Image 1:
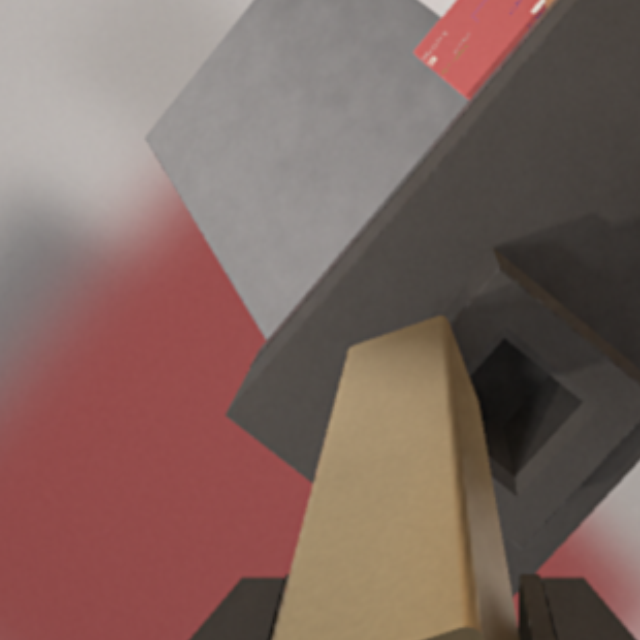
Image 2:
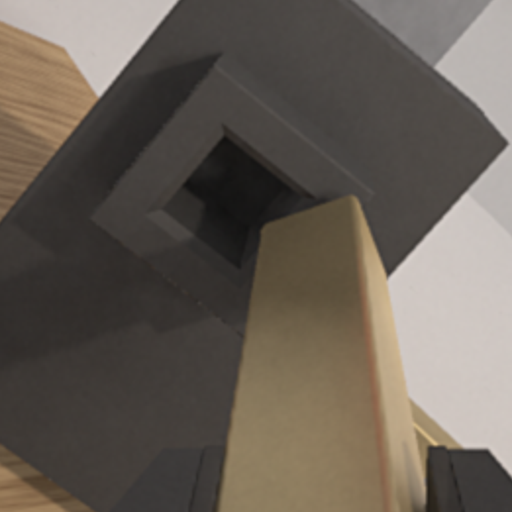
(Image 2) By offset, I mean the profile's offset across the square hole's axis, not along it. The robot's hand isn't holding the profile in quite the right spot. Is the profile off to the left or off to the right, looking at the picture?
It's off to the right.
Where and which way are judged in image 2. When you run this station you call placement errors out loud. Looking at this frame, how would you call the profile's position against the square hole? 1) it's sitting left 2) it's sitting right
2
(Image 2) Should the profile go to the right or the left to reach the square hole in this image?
The left
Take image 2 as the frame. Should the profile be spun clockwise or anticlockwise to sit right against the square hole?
anticlockwise
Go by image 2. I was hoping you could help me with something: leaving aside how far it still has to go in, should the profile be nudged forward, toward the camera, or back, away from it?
forward
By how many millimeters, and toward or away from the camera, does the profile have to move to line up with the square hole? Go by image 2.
4.1 mm toward the camera.
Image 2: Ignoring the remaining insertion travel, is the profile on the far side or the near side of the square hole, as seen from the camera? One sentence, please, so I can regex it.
It is on the far side.
